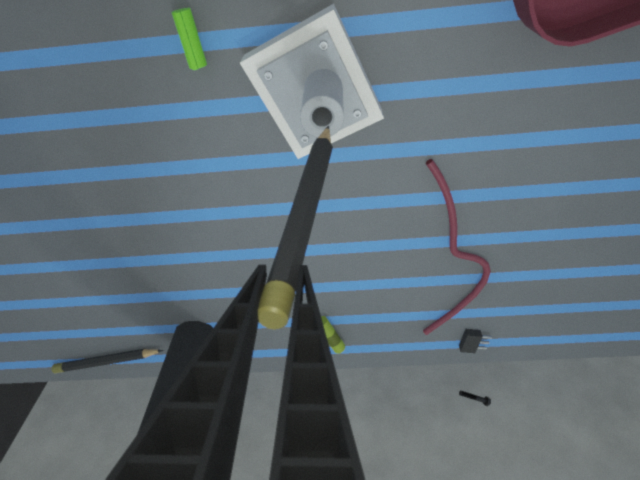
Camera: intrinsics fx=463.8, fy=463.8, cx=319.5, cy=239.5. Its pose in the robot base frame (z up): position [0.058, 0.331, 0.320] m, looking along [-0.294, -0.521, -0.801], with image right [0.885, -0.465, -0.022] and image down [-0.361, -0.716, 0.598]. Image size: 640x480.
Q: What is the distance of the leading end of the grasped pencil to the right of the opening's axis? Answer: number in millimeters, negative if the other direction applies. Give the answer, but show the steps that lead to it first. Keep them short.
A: Leading end at [328, 126], opening at [322, 117]
Gap along the axis ≈ 17.5 mm
Pushed straight in, it lands at [328, 113]
Its miss has a component of 6.4 px to the right
Scale that way ≈ 1.81 px/mm
Offset = 6.4 / 1.81 = 3.5 mm
So: 3.5
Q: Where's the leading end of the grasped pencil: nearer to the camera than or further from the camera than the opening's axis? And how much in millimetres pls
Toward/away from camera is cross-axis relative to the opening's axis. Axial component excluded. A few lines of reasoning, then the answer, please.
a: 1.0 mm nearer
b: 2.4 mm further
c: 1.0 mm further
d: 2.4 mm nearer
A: Leading end at [328, 126], opening at [322, 117]
Gap along the axis ≈ 17.5 mm
Pushed straight in, it lands at [328, 113]
Its miss has a component of 4.2 px nearer to the camera
Scale that way ≈ 1.74 px/mm
Offset = 4.2 / 1.74 = 2.4 mm
So: d
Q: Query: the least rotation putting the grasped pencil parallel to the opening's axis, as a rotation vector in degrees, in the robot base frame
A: [0, 8, 0]
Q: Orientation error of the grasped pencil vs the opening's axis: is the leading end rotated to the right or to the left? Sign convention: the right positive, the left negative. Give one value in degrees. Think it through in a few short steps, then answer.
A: Leading end at [328, 126]
50 mm back along its center line: [312, 178]
If it were straight, that would be at [327, 173]
The difference has a component of 14.3 px to the left
At about 2.29 px/mm, that's 14.3 / 2.29 = 6.2 mm
Its rear end leans asin(6.2 / 50) = 7° that way, so its leading end points to the right
So: 7
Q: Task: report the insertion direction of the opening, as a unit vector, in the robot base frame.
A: [0.00, 0.00, -1.00]
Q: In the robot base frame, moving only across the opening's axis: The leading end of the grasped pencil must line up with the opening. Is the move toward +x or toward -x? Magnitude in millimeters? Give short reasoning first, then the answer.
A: Move to the right ≈ -3.5 mm, along [0.87, -0.49, 0.00]
Move further from the camera ≈ 2.4 mm, along [-0.49, -0.87, 0.00]
x: -3.5 × 0.87 + 2.4 × -0.49 = -4.2 mm
So: -x, 4.2 mm
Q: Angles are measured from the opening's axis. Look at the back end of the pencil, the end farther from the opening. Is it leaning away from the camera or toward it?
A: Away
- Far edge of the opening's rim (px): [321, 127]
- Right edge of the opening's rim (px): [332, 118]
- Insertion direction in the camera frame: [0.02, -0.60, 0.80]
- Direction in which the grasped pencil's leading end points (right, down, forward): [0.15, -0.64, 0.75]
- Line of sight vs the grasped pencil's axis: 28°
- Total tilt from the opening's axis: 8°
